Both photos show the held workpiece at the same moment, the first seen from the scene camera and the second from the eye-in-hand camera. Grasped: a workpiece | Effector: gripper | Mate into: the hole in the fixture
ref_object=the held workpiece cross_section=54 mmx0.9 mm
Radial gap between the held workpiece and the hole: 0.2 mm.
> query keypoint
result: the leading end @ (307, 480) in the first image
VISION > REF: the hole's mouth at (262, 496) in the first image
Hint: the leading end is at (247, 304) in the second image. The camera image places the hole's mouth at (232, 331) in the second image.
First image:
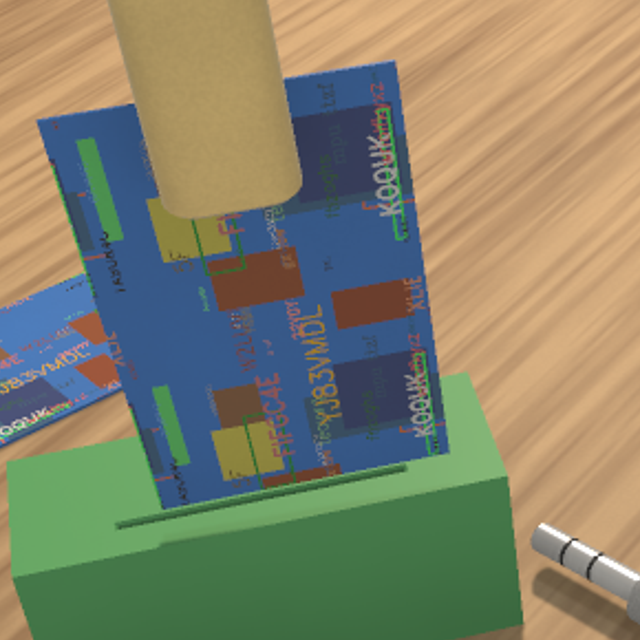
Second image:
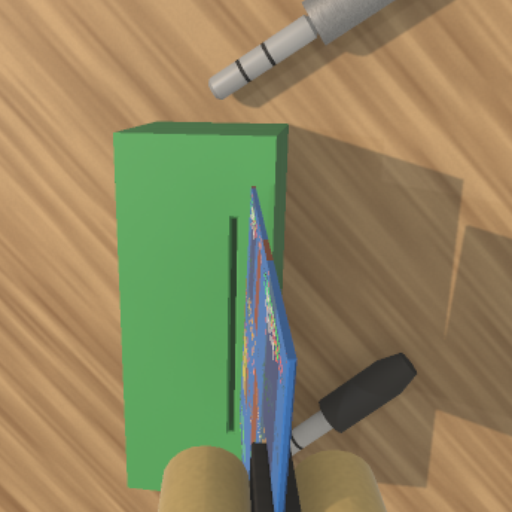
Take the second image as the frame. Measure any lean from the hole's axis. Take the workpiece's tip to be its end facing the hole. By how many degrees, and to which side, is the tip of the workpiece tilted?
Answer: 9° to the left

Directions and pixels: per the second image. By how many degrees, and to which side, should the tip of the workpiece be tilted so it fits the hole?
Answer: 9° to the right

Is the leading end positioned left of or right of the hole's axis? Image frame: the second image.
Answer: right

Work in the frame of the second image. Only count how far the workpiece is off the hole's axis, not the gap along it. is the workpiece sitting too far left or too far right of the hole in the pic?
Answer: too far right

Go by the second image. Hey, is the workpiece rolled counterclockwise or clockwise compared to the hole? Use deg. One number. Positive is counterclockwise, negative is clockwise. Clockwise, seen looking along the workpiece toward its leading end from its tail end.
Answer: -2

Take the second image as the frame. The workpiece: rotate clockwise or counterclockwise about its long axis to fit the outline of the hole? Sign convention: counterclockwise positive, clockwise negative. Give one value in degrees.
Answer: 2

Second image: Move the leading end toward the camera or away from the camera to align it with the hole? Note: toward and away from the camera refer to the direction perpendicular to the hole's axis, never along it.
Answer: away

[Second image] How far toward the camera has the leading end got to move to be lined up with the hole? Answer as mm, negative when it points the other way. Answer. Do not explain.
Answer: -9

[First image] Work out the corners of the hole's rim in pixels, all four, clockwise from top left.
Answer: (122, 522), (398, 466), (399, 470), (122, 527)

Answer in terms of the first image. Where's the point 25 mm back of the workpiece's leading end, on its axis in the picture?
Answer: (285, 383)

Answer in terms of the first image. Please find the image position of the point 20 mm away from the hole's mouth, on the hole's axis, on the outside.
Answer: (243, 410)

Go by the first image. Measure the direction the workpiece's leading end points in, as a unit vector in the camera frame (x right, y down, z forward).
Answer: [0.02, 0.63, 0.77]

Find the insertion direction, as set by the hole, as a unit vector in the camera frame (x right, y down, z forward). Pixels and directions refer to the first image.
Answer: [0.05, 0.75, 0.66]

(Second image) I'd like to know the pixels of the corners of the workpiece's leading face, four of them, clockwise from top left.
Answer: (250, 192), (255, 192), (243, 404), (240, 404)

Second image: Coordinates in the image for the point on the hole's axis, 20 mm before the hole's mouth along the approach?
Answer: (218, 365)

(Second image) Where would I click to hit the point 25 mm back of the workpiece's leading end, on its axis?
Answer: (251, 350)

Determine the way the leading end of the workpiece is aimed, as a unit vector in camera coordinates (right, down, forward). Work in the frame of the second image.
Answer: [0.01, -0.33, 0.94]

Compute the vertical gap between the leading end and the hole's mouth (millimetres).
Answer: 5 mm

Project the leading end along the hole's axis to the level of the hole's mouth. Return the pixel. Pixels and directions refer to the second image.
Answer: (249, 297)

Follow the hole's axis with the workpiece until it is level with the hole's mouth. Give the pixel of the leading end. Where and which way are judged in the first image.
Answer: (311, 499)
